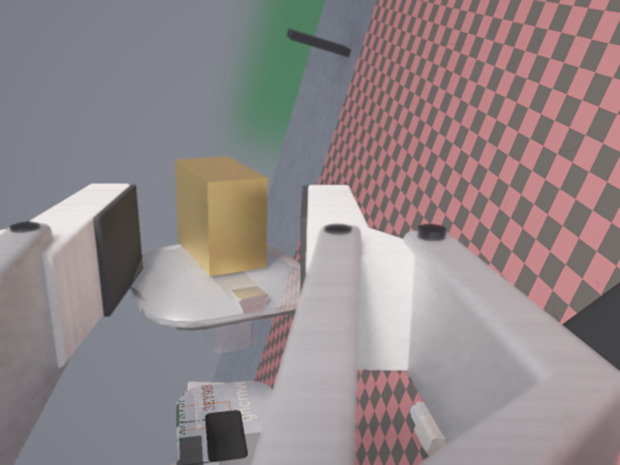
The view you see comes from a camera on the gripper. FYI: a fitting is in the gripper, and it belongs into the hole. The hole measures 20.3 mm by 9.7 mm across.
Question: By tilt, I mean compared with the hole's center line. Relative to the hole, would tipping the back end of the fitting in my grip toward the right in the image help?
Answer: No
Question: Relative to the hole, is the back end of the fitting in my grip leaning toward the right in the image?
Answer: Yes
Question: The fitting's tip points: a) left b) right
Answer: a
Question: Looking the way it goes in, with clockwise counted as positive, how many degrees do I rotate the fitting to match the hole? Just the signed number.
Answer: +15
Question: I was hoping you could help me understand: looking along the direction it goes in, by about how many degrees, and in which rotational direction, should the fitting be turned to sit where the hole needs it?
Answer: 15° clockwise
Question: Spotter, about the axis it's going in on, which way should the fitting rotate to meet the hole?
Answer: Clockwise
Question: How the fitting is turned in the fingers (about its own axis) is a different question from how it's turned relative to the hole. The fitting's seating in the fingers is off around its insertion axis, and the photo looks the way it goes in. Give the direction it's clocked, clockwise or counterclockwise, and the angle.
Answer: counterclockwise, 27°
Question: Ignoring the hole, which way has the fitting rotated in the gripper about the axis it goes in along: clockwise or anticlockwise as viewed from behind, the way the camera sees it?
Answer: anticlockwise
